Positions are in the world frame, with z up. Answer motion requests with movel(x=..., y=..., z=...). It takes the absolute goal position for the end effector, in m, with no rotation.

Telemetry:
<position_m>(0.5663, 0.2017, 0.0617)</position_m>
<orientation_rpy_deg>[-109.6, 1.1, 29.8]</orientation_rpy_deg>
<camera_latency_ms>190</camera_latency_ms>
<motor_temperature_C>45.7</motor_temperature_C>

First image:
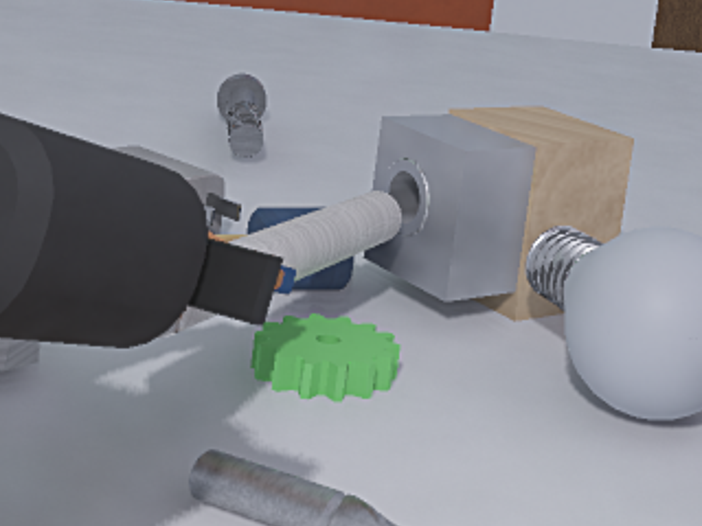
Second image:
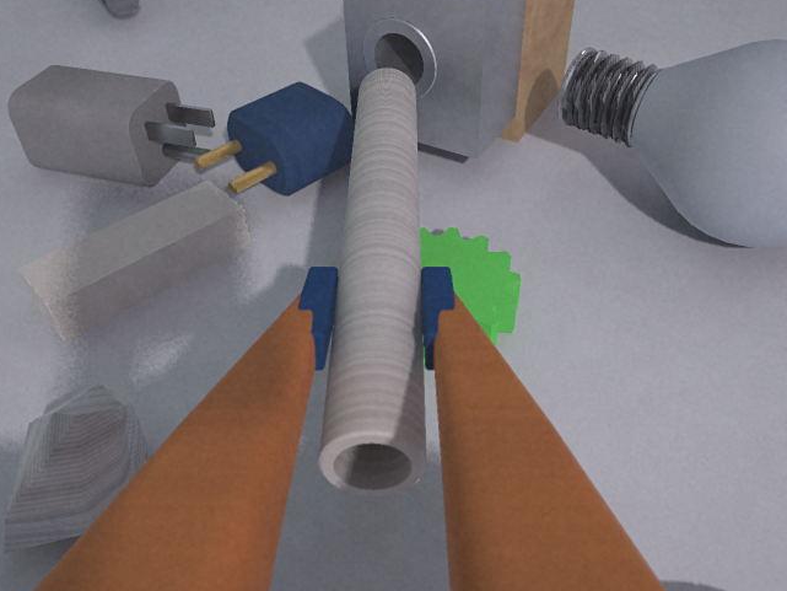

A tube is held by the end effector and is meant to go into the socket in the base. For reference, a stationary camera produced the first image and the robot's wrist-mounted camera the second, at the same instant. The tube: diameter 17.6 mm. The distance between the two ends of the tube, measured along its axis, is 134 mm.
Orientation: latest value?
[-109.6, 1.1, 29.8]
